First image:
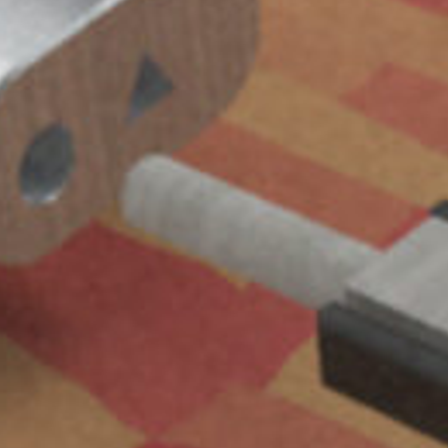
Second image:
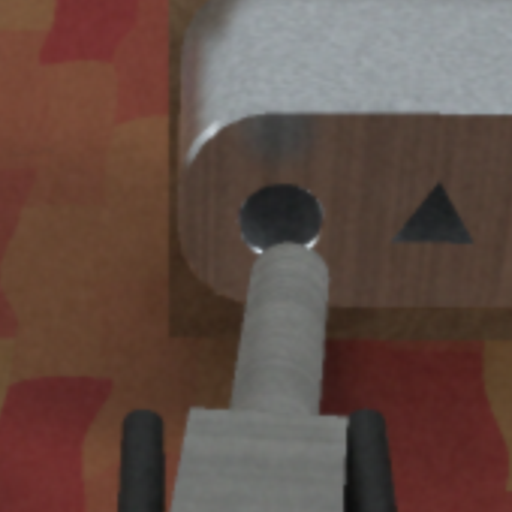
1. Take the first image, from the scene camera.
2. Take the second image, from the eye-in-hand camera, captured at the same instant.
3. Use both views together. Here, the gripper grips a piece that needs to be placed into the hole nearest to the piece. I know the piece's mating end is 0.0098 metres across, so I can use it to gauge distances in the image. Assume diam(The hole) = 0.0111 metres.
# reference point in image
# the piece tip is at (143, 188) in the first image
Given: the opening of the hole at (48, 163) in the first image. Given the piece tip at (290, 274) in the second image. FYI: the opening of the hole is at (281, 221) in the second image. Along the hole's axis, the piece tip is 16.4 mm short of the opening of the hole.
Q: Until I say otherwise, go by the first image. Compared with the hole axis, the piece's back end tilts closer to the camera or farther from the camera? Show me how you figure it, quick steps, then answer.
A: If it were straight, the piece would be seen about 57° from end-on
It's seen about 48° from end-on
Its back end leans 57 - 48 = 9° closer to the camera, so its tip points farther from the camera
Answer: Closer
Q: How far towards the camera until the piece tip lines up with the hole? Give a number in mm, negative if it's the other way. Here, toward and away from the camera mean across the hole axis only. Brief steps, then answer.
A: The first image: tip at (143, 188), hole at (48, 163)
The second image: tip at (290, 274), hole at (281, 221)
Let g be the gap along the axis, d the offset away from the first image's camera, and s the offset downward in the first image
s ≈ -2.3 mm
In the first image it looks 12.3 mm out along the axis: 0.81 g + 0.58 d = 12.3
In the second image it looks 0.7 mm across the axis (right is positive): 0.6 d - 0.8 s = 0.7
Solving: g = 16.5 mm, d = -1.9 mm
Answer: -1.9
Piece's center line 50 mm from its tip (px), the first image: (431, 318)
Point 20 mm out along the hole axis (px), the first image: (163, 217)
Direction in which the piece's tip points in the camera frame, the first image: [-0.75, -0.35, 0.55]
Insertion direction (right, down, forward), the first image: [-0.82, -0.39, 0.42]
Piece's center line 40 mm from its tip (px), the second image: (269, 453)
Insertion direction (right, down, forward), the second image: [0.01, -0.64, 0.77]
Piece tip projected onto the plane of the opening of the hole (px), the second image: (285, 202)
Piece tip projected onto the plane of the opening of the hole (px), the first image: (48, 144)
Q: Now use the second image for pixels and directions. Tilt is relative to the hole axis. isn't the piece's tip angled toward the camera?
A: no
